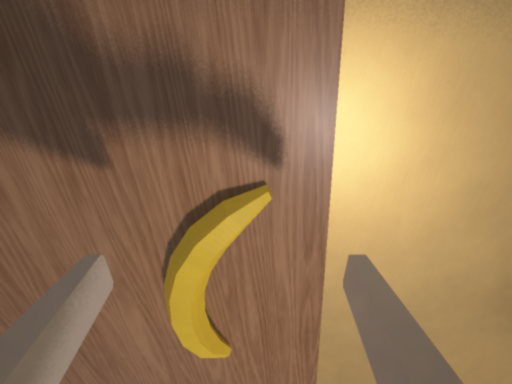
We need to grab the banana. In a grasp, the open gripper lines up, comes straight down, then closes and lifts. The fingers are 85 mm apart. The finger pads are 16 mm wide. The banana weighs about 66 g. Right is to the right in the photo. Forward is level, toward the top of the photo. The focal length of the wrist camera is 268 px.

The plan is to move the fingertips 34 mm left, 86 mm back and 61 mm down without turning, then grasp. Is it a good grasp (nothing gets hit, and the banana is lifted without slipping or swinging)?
Yes.

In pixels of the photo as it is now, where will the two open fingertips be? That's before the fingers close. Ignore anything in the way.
[134, 294] and [253, 293]

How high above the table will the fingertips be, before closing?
10 mm

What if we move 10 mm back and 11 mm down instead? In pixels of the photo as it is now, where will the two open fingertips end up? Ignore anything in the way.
[128, 267] and [333, 267]

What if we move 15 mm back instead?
[119, 298] and [339, 297]
